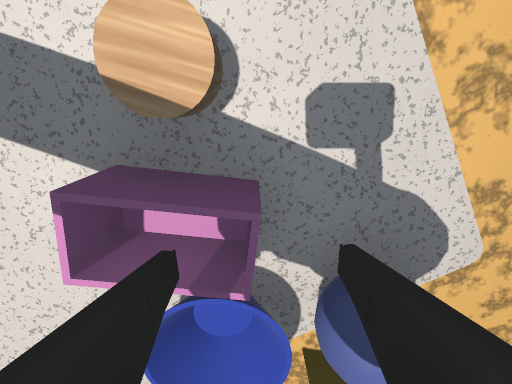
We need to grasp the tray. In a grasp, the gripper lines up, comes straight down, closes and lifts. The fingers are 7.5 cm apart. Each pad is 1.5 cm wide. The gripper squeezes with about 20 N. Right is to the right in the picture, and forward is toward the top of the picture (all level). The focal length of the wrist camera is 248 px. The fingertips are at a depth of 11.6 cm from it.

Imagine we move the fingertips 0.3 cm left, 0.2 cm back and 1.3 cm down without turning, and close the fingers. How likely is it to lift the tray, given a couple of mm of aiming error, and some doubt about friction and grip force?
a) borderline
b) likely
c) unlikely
b

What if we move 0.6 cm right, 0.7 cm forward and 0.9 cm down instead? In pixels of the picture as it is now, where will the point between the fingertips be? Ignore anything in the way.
(269, 237)

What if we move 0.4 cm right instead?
(267, 261)
